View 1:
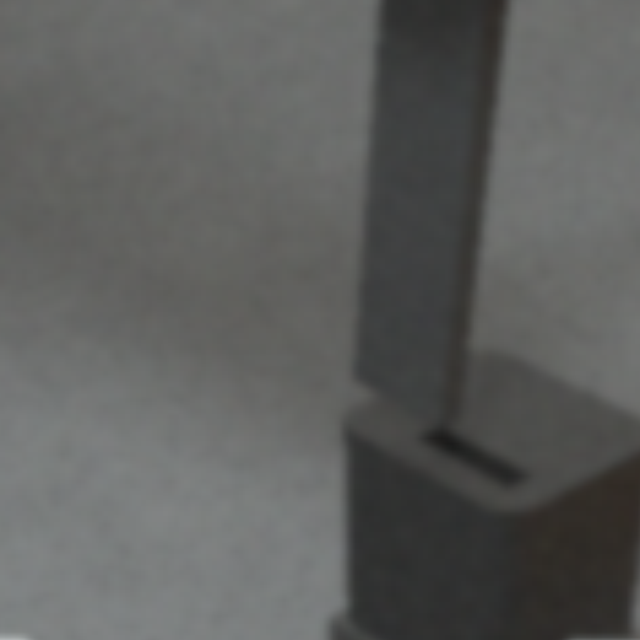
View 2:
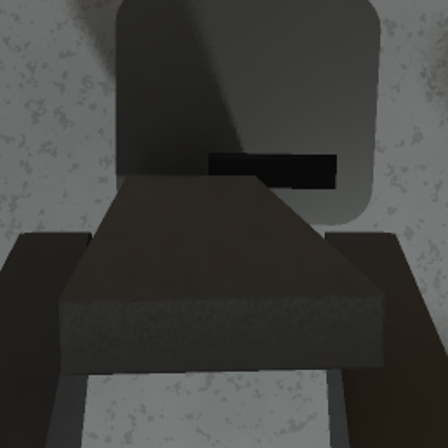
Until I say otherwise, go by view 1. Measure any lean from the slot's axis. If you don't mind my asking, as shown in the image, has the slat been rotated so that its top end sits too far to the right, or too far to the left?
Its top end sits 4.0° too far to the right.
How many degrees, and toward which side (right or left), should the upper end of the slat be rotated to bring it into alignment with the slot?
4.0° to the left
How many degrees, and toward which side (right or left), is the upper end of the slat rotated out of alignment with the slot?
4.0° to the right
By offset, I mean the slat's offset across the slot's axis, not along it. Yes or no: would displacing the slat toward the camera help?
Yes
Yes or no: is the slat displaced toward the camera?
No
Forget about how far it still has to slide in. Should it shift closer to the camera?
Yes
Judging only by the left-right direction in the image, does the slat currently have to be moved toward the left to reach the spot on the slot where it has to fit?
No
